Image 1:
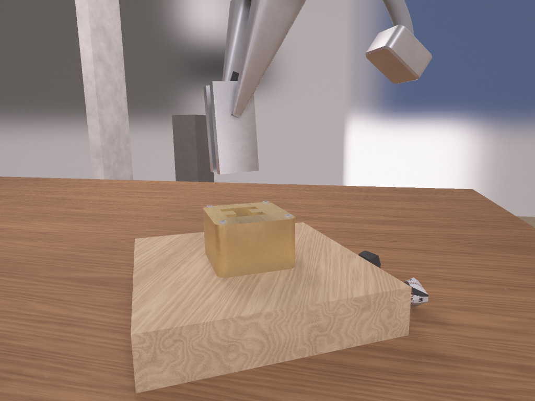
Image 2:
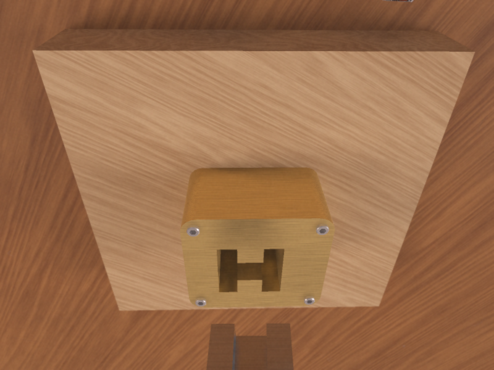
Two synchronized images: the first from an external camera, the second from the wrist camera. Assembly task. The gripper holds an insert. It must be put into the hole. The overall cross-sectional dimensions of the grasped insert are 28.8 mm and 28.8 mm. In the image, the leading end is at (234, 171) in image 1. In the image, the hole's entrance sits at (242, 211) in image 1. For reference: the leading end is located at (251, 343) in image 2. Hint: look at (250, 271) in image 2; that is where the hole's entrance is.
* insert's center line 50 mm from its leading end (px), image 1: (228, 102)
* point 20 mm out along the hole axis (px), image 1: (241, 185)
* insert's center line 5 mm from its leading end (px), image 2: (251, 356)
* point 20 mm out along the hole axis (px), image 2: (251, 310)
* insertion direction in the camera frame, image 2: [-0.03, -0.60, 0.80]
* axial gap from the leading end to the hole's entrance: 31.1 mm
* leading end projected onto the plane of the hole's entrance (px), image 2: (249, 279)
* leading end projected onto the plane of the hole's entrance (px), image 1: (235, 212)
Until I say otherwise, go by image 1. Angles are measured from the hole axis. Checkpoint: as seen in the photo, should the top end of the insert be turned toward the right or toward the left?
right
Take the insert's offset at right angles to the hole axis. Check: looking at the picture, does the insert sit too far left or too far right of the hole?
Too far left
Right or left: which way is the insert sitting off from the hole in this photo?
left
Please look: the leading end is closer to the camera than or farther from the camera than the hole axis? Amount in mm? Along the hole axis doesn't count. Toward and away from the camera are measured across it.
closer, 1.0 mm
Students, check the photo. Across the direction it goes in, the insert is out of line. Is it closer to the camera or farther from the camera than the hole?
Closer
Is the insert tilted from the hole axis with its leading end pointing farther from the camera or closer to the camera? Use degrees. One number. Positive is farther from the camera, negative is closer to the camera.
-2
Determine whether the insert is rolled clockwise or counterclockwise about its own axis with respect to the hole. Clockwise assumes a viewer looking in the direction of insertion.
counterclockwise
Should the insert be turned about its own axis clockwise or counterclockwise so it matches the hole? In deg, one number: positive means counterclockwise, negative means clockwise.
-3
